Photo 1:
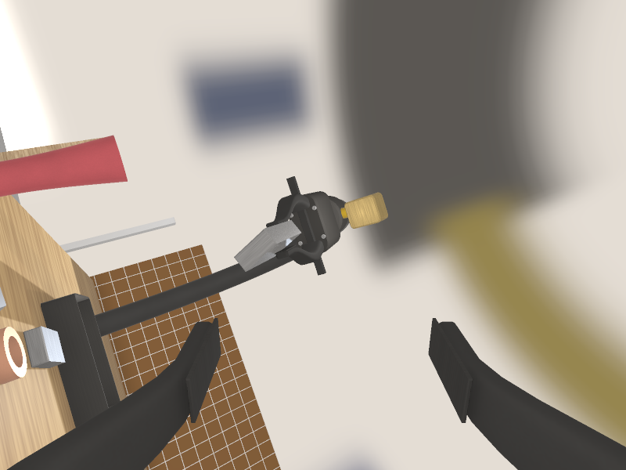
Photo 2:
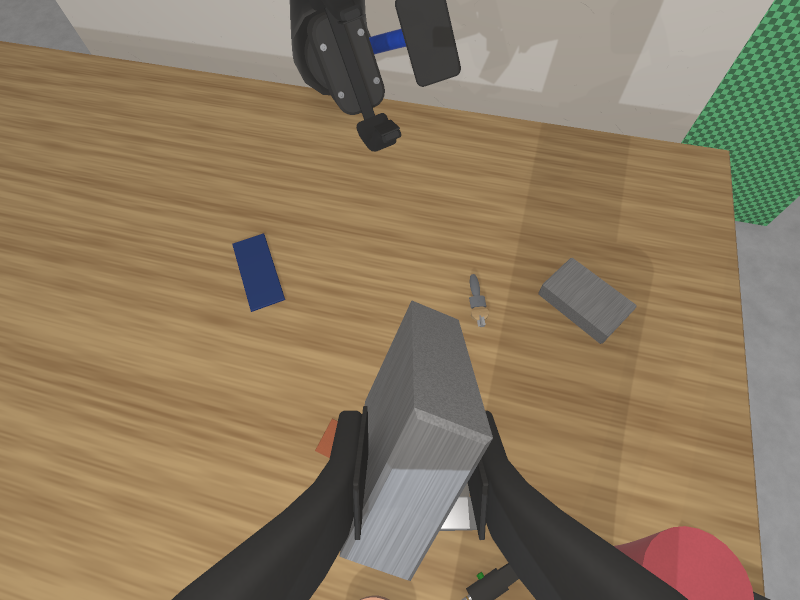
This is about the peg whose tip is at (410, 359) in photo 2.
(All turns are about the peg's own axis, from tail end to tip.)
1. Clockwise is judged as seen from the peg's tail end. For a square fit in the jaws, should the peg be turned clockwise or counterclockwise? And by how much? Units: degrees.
counterclockwise, 23 degrees
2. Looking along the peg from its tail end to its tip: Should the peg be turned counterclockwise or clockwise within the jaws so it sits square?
counterclockwise
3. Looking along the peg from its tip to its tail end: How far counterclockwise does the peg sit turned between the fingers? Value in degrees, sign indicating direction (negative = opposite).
23
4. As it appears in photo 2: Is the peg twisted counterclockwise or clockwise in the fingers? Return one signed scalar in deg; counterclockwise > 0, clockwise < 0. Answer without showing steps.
-23
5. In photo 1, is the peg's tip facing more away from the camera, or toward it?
toward
